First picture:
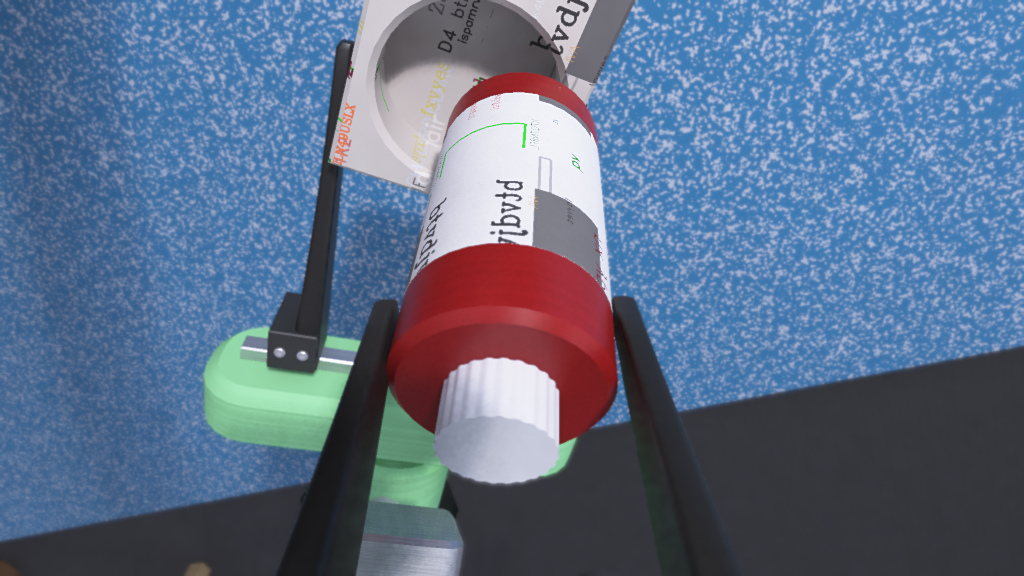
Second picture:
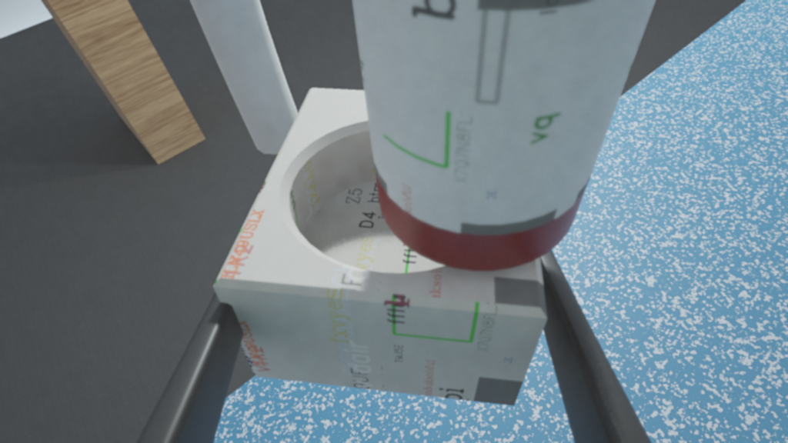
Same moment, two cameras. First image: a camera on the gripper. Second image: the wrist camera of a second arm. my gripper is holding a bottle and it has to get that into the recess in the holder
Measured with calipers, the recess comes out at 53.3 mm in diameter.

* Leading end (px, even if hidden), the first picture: [521, 141]
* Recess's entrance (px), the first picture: [468, 99]
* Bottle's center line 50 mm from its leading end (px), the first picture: [512, 252]
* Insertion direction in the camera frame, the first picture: [-0.02, -0.63, 0.78]
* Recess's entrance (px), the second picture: [397, 182]
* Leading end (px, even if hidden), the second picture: [474, 195]
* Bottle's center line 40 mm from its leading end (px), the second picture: [492, 30]
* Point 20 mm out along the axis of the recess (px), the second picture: [396, 110]
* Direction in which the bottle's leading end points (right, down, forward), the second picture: [0.06, 0.63, 0.77]
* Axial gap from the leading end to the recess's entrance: 2.4 mm
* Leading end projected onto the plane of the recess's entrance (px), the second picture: [473, 202]
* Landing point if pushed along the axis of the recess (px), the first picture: [521, 137]

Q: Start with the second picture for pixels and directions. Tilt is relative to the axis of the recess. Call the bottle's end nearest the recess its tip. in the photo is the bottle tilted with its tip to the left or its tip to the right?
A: right

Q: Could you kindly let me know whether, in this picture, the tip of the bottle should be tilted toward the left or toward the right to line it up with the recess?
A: The tip should be tilted toward the left.

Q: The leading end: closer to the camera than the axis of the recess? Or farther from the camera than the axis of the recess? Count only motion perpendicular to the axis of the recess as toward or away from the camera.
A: Closer

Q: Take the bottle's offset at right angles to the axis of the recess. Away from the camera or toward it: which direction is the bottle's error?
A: Toward the camera.

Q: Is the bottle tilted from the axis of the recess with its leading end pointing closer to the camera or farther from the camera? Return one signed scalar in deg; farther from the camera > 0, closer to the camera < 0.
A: 6.1

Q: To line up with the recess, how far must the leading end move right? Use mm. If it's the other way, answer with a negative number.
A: -18.3

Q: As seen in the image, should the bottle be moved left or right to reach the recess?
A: Left

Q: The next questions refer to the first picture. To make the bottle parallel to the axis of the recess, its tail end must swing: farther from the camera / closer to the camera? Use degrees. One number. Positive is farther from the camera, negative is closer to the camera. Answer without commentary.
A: -5.1

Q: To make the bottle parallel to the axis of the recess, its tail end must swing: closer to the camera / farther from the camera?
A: Closer
